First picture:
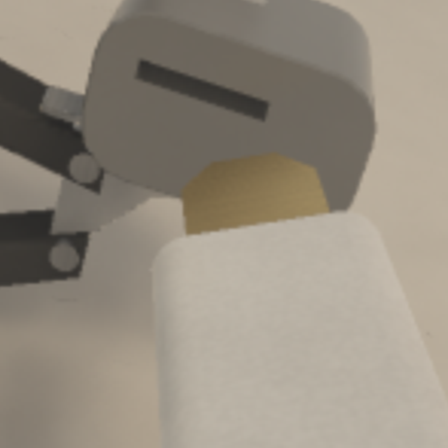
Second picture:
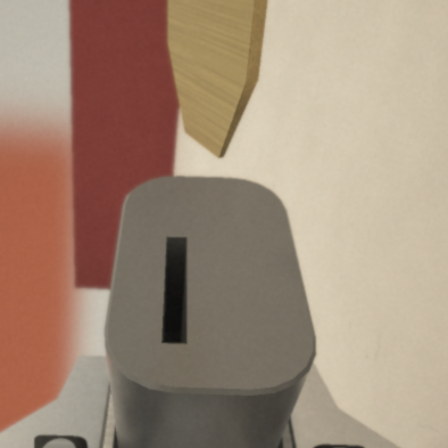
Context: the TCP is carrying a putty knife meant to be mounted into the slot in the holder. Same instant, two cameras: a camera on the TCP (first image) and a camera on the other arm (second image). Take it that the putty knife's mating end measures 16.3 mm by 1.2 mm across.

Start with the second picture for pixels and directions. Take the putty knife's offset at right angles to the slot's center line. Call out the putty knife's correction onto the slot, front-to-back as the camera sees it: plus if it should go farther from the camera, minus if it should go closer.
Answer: -7.3 mm
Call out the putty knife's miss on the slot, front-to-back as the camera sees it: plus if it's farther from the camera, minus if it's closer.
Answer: +7.3 mm
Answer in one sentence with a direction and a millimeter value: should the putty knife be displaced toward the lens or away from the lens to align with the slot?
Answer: It should be displaced 7.3 mm toward the lens.
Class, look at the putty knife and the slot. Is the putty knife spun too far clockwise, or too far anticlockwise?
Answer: anticlockwise
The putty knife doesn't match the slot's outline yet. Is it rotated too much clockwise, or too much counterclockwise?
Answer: It's rotated too much counterclockwise.
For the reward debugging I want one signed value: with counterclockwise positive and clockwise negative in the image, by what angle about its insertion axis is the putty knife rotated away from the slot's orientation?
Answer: 24.8°
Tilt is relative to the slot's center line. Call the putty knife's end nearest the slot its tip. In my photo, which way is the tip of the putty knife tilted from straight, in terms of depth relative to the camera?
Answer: Toward the camera
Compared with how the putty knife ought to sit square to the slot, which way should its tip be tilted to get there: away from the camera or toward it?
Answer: Away from the camera
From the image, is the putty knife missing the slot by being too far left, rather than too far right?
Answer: No
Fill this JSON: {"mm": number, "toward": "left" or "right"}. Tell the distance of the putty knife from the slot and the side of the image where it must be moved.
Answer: {"mm": 2.1, "toward": "left"}
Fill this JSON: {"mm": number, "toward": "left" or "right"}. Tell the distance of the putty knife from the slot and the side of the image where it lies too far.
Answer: {"mm": 2.1, "toward": "right"}
